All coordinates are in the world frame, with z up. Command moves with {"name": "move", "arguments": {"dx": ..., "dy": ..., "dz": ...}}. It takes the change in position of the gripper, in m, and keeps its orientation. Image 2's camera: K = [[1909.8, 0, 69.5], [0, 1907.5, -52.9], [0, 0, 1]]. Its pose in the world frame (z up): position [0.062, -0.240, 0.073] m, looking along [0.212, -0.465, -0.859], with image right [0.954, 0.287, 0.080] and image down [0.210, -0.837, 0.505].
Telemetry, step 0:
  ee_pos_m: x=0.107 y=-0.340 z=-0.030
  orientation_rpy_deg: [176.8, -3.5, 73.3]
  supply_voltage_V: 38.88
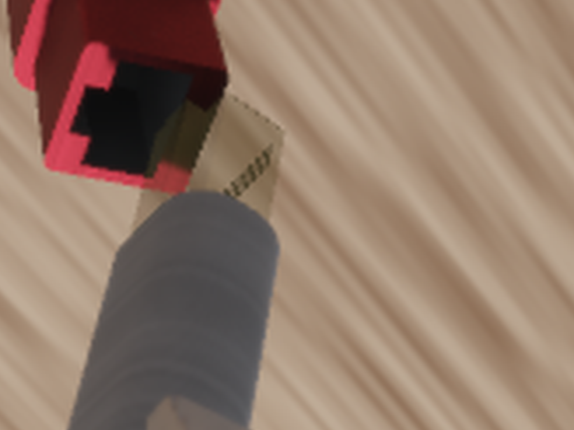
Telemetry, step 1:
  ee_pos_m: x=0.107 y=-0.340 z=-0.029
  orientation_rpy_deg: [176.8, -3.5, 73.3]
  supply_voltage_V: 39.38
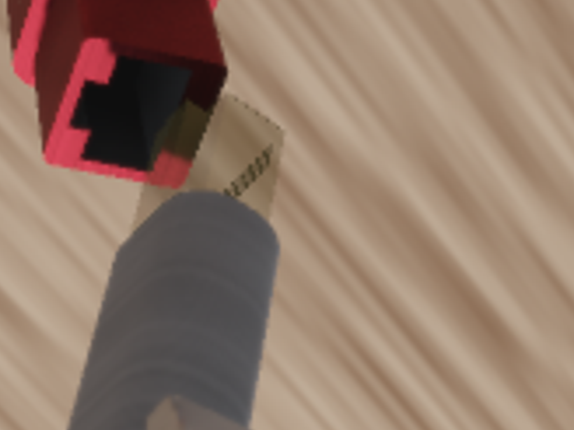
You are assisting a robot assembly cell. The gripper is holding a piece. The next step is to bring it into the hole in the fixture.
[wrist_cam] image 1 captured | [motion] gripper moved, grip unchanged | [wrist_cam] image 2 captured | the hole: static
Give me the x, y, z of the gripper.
x=0.107 y=-0.340 z=-0.029
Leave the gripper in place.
{"name": "move", "arguments": {"dx": 0.000, "dy": 0.000, "dz": 0.000}}
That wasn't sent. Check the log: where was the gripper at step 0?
x=0.107 y=-0.340 z=-0.030
